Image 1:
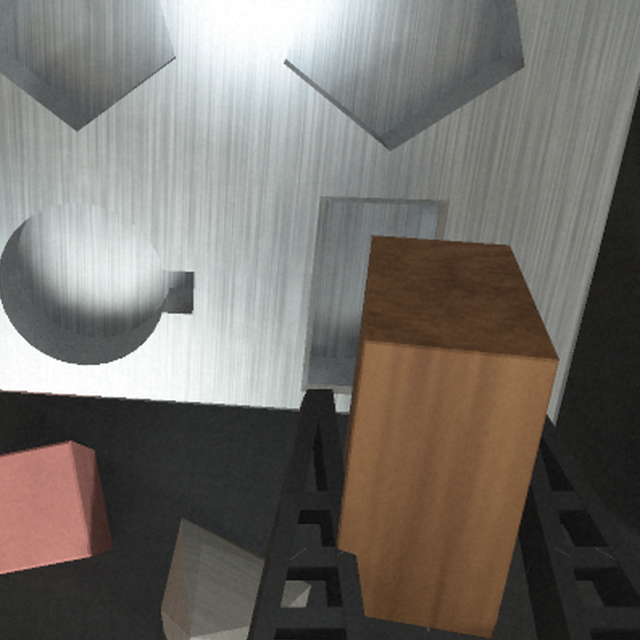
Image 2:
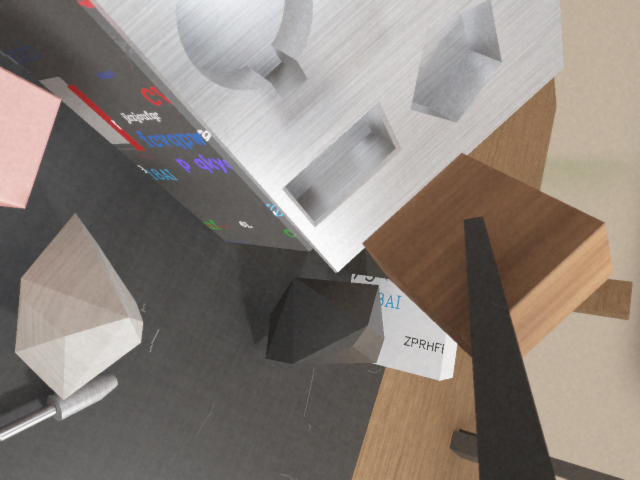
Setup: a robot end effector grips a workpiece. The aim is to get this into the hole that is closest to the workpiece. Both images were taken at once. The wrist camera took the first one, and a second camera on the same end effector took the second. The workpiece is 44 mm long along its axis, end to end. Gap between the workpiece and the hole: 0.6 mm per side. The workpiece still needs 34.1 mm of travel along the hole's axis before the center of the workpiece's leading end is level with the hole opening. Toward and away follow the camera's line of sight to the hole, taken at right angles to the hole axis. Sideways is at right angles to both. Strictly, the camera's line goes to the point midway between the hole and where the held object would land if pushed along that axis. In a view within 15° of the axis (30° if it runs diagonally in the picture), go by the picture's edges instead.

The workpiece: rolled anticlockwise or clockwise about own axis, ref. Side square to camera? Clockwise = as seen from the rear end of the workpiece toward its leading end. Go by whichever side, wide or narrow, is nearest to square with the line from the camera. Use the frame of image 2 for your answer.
Clockwise
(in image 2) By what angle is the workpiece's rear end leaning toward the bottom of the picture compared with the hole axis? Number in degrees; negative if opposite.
-2
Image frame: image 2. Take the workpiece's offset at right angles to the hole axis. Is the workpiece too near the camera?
No
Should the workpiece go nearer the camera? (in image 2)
Yes
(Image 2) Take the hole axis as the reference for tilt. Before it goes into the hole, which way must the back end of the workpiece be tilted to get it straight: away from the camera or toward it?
The back end must be tilted 7° away from the camera.
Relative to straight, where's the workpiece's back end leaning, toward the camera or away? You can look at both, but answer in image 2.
It's leaning toward the camera.
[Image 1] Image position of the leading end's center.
(420,353)
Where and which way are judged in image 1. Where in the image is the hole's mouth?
(370,301)
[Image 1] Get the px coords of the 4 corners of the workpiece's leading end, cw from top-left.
(371,234), (509,244), (465,462), (344,446)
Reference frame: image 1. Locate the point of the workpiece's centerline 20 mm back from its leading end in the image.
(424,407)
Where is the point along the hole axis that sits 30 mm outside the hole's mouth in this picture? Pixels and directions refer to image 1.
(390,363)
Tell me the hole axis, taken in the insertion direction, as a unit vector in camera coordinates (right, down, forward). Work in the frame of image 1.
[0.14, -0.43, 0.89]
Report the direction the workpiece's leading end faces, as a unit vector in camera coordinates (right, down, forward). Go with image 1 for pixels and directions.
[0.27, -0.42, 0.87]
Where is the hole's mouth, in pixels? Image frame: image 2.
(345,168)
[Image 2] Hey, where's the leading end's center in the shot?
(423,218)
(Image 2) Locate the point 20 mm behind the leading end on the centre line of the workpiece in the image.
(471,252)
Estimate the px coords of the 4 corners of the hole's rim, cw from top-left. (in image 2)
(286,188), (377,106), (398,149), (315,223)
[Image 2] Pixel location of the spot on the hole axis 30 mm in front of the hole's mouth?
(401,213)
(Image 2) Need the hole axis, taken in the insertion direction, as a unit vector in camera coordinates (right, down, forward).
[-0.51, -0.55, 0.67]
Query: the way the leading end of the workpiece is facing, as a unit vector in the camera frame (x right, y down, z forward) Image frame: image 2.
[-0.45, -0.47, 0.76]
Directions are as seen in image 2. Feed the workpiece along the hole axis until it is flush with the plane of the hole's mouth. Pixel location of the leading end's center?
(358,167)
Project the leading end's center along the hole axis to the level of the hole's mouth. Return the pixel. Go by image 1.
(392,284)
